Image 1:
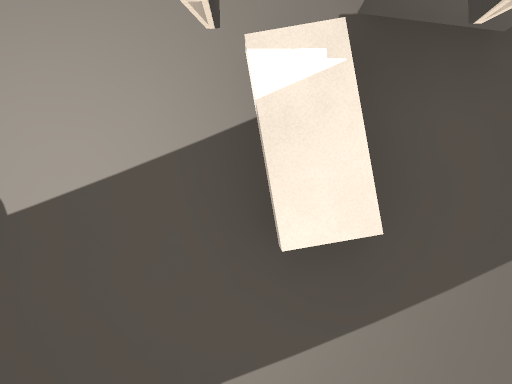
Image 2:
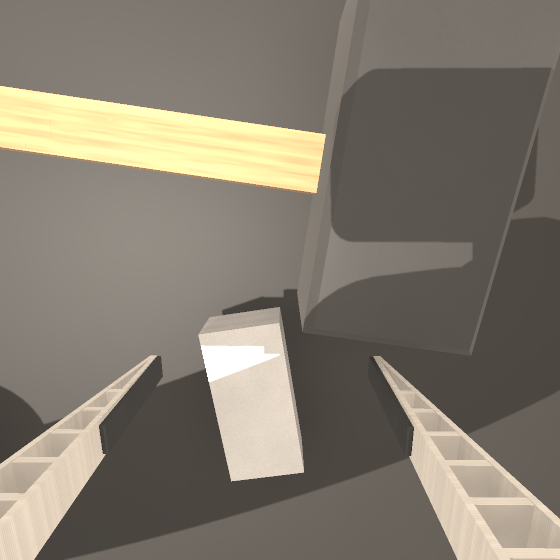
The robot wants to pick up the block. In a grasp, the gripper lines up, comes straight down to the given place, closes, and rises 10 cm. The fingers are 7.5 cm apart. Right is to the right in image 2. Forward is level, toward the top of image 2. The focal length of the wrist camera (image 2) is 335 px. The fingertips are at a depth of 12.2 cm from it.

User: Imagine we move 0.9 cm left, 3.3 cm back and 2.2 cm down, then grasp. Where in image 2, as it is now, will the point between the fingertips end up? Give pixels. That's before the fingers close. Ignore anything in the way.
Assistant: (248, 409)

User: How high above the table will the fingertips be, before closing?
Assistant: 2.7 cm

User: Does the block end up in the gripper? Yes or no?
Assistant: No

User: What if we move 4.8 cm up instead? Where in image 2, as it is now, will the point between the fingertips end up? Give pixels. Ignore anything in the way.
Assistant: (252, 469)

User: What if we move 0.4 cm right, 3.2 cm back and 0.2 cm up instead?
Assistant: (274, 445)
